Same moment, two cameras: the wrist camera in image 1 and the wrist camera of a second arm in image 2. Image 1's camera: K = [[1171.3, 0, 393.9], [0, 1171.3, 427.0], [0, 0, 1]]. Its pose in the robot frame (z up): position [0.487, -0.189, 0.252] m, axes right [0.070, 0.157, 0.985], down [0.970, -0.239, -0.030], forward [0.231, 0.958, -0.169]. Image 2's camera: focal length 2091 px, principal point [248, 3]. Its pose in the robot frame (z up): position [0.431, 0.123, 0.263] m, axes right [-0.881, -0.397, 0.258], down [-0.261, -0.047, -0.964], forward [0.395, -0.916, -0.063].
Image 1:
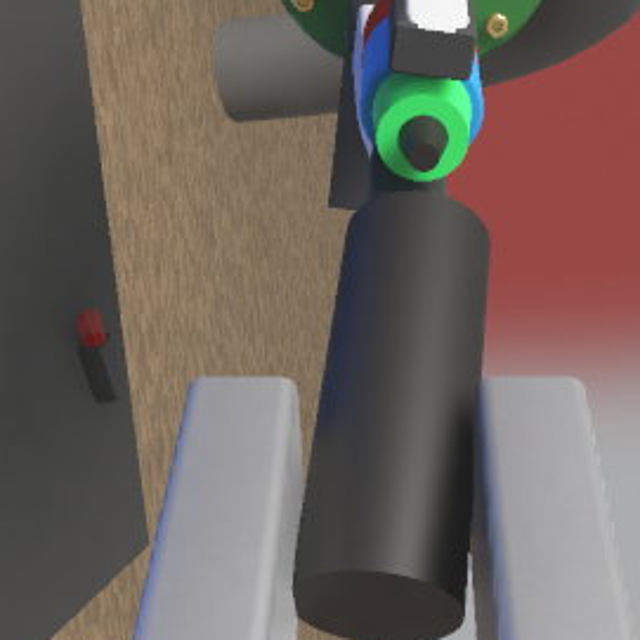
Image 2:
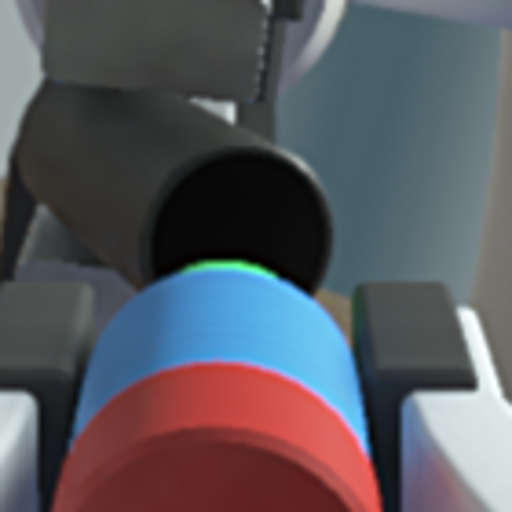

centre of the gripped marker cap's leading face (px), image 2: [238, 243]
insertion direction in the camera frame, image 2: [0.00, 0.18, -0.98]
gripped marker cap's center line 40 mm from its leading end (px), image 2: [119, 158]

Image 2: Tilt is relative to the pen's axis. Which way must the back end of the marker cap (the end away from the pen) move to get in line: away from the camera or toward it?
Toward it

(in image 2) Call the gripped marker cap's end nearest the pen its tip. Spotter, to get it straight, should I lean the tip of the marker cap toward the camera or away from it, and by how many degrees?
Away from the camera, 3.9°
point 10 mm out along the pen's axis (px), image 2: [225, 282]
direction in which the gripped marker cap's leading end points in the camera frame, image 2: [0.32, 0.12, -0.94]
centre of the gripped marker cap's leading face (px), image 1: [418, 240]
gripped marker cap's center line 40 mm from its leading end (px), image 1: [385, 525]

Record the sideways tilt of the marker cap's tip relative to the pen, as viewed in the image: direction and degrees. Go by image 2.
Right, 18.4°

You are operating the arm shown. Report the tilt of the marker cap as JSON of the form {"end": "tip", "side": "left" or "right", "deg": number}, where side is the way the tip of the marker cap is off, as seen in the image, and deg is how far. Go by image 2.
{"end": "tip", "side": "right", "deg": 18.4}
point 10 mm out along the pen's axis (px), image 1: [425, 191]
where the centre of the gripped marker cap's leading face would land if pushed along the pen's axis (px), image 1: [415, 150]
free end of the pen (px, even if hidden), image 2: [224, 324]

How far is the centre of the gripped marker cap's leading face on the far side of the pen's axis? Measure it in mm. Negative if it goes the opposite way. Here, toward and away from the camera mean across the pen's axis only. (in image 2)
1

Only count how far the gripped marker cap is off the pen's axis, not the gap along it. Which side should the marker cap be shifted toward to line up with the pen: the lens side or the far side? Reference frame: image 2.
the lens side
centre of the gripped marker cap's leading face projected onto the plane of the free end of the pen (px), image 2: [237, 341]
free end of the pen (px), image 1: [423, 157]

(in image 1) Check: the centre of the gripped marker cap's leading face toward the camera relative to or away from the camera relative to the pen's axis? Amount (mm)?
toward, 1 mm

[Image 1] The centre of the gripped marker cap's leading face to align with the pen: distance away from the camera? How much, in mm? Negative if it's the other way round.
1

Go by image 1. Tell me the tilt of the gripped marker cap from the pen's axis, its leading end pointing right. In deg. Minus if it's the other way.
6.4
